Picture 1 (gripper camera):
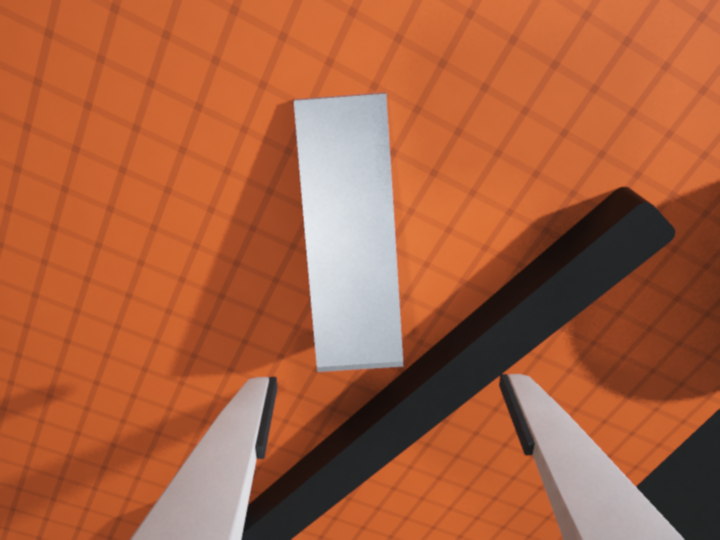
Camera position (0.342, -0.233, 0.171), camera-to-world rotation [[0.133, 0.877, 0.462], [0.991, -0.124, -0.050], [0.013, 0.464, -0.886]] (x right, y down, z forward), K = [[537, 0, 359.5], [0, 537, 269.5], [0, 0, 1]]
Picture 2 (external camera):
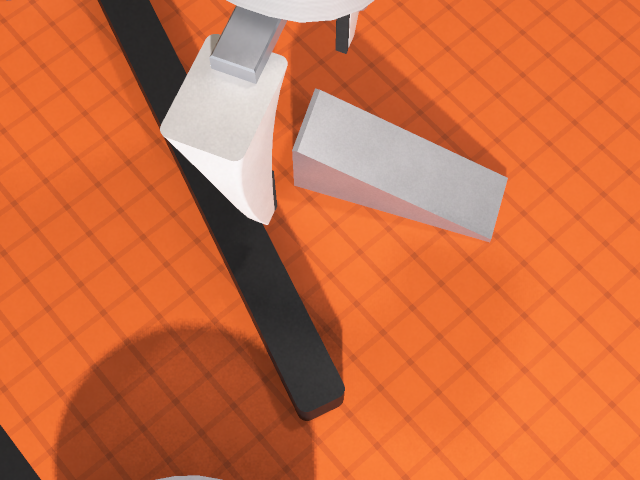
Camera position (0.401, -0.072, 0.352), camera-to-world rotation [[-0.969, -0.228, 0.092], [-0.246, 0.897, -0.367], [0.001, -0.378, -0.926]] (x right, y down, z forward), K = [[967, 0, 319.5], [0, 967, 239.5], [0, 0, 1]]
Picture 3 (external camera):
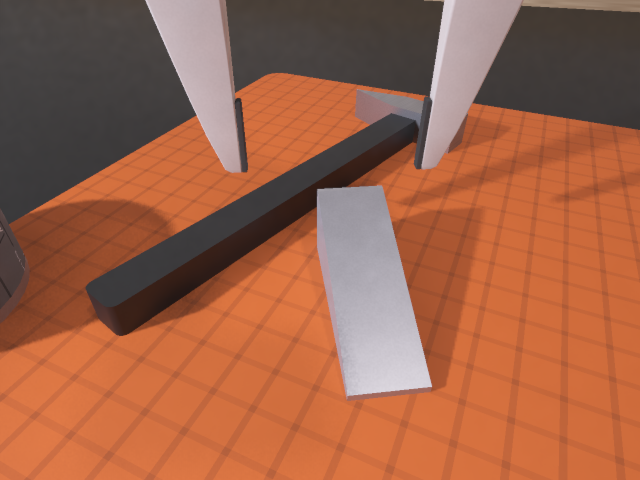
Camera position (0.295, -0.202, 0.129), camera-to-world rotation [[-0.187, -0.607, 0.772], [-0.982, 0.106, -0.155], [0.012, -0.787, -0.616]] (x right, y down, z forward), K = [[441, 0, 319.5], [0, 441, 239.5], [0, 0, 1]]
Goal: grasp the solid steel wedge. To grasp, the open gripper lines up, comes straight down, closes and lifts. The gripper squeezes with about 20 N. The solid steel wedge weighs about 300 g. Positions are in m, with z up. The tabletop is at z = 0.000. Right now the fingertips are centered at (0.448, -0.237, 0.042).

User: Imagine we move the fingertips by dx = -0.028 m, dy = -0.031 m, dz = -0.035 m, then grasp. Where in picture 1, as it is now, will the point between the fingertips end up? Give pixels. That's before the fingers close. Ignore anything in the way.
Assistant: (281, 258)

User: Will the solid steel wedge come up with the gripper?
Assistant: No.

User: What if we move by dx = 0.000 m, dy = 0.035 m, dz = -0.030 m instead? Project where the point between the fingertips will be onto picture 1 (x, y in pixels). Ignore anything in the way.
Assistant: (484, 313)

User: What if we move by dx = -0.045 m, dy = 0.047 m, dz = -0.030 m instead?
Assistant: (518, 185)
